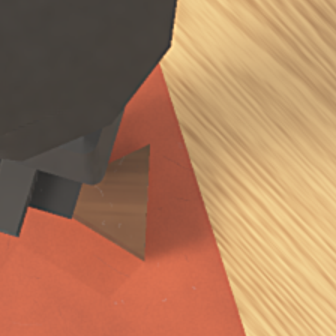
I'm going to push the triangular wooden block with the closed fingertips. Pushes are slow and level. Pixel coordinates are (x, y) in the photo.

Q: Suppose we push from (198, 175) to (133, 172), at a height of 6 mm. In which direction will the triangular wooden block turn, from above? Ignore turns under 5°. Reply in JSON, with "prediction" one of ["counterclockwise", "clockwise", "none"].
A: {"prediction": "counterclockwise"}

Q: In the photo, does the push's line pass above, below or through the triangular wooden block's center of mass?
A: Above it

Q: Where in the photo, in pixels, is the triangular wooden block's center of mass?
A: (113, 202)

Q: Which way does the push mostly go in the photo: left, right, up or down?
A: left
